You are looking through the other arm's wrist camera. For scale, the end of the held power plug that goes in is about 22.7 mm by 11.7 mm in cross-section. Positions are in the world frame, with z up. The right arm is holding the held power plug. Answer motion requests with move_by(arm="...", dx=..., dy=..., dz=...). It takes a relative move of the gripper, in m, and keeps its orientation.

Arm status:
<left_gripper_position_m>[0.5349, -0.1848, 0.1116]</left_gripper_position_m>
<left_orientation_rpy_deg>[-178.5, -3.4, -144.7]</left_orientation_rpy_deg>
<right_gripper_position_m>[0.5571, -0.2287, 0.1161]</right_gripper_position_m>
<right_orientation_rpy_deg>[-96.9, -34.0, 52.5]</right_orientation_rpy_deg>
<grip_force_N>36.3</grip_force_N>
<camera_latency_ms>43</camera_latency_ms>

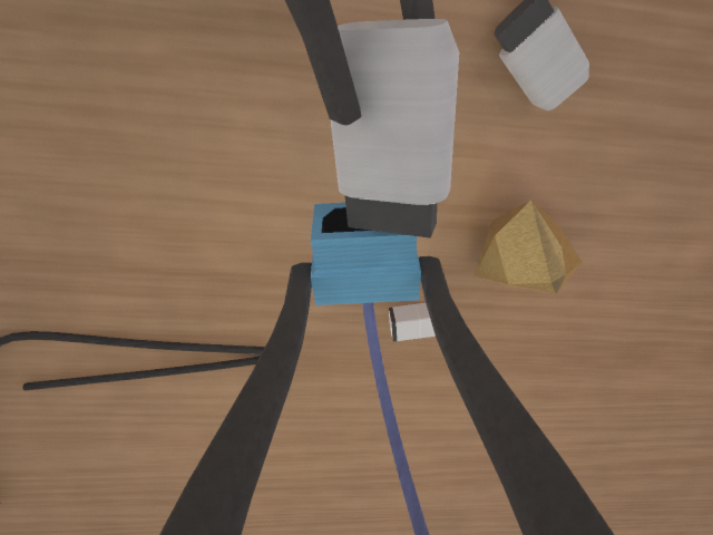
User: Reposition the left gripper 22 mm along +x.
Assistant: move_by(arm="left", dx=0.0220, dy=0.0000, dz=0.0000)
